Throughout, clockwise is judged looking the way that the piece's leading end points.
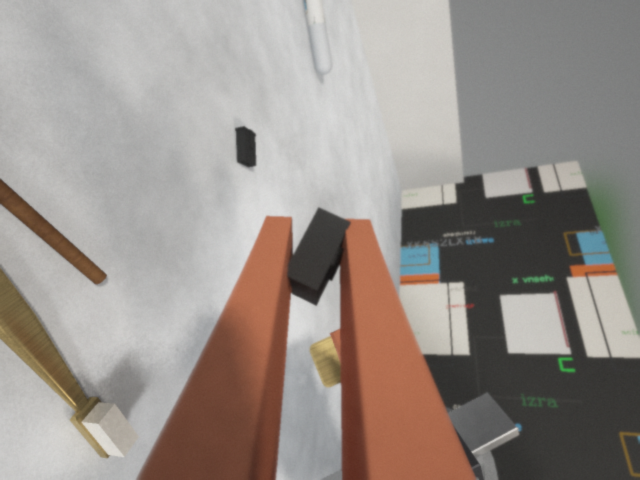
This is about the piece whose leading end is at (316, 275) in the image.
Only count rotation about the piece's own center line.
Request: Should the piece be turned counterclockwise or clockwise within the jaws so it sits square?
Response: Counterclockwise
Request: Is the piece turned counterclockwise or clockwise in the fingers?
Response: Clockwise
